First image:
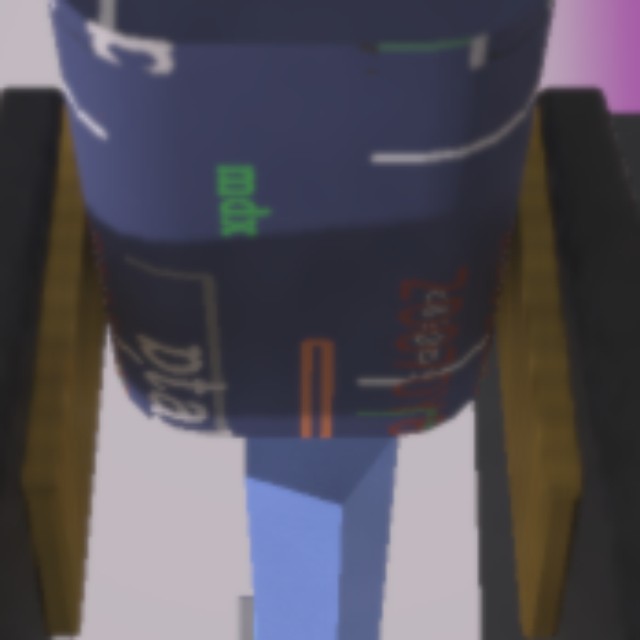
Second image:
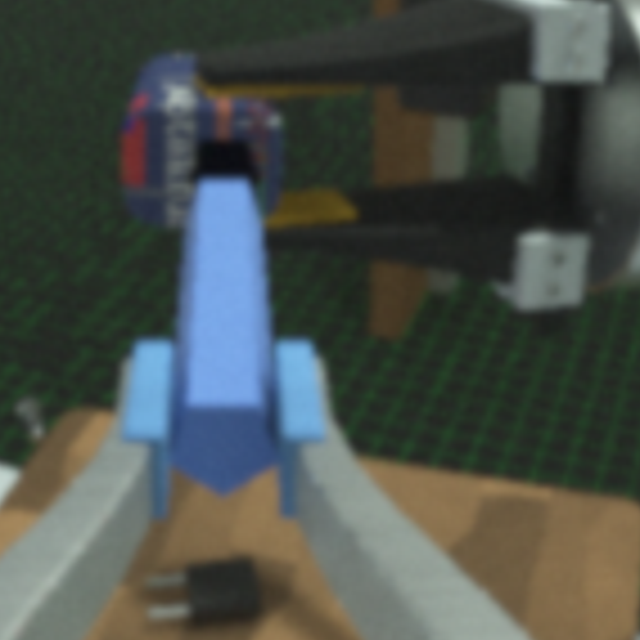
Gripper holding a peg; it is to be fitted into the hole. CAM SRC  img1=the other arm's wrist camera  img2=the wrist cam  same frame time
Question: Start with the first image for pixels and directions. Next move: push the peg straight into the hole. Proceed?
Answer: Yes. It's lined up and straight, so slide it straight in.
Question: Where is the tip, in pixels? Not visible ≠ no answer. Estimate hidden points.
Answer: (314, 428)
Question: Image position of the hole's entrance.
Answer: (315, 294)
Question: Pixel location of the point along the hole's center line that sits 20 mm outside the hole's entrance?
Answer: (313, 401)
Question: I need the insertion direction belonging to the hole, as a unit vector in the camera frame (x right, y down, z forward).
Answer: [0.00, -0.52, -0.85]
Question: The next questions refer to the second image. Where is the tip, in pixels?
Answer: (223, 210)
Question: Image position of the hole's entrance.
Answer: (223, 171)
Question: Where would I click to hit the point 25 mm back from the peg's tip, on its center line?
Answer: (223, 257)
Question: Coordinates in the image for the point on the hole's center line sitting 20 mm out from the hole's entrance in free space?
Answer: (223, 200)
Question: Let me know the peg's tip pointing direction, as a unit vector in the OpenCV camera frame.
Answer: [0.00, -0.37, 0.93]
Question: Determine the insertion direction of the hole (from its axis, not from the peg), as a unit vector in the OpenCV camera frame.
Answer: [0.00, -0.36, 0.93]
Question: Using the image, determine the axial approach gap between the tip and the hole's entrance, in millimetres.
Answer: 25.8
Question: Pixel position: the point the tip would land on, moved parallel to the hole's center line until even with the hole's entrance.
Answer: (223, 171)
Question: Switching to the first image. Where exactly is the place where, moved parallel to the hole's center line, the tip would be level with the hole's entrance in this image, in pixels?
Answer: (316, 294)
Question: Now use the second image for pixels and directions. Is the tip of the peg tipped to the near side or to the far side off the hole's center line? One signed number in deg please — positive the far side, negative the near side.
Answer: 0
